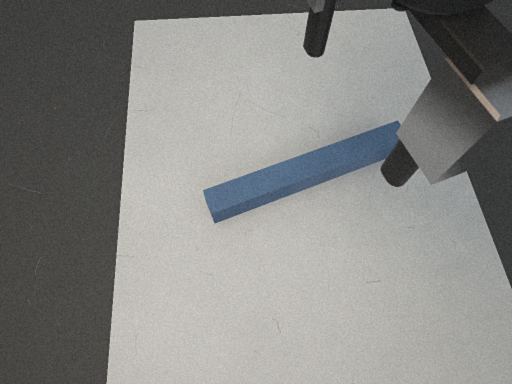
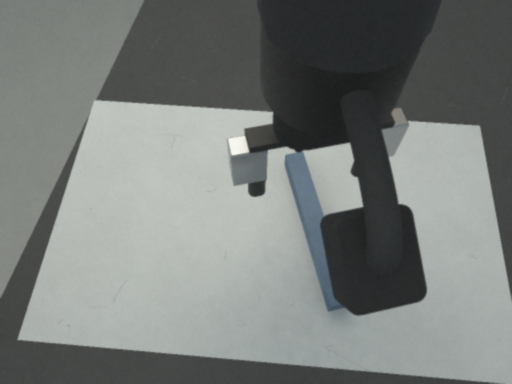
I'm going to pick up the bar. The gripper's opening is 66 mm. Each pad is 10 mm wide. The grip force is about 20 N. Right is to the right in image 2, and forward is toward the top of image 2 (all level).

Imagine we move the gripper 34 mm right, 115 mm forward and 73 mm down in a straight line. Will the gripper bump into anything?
No.
